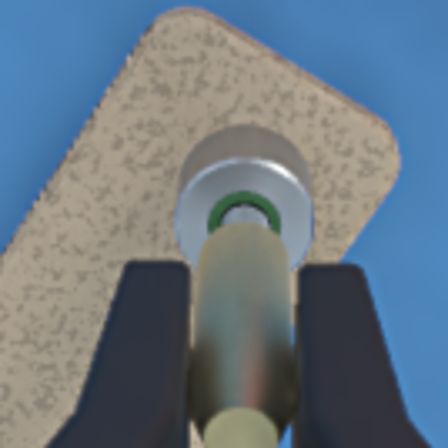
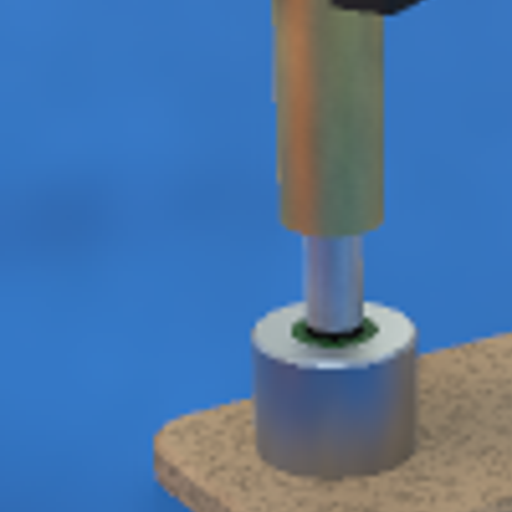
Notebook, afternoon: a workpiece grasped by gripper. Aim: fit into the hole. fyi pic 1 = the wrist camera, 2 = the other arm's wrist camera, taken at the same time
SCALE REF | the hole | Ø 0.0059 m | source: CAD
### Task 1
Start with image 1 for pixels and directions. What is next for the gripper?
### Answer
It's lined up and straight, so push it straight in.

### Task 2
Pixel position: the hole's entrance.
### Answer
[244, 225]

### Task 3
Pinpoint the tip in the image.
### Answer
[244, 226]

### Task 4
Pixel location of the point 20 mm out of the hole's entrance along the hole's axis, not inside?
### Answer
[243, 298]

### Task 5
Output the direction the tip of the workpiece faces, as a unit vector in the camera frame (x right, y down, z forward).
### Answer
[0.04, -0.35, 0.93]

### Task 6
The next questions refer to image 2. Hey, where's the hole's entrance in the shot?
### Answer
[334, 330]

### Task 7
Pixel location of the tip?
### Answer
[334, 328]

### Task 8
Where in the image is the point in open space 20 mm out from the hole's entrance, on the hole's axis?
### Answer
[330, 125]

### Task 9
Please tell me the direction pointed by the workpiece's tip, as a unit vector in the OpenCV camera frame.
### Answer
[-0.01, 0.85, 0.53]

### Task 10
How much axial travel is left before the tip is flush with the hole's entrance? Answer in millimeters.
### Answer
0.1 mm

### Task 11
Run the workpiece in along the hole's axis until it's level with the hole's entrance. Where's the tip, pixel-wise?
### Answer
[334, 330]

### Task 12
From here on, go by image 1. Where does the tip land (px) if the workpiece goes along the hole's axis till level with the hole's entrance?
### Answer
[244, 225]
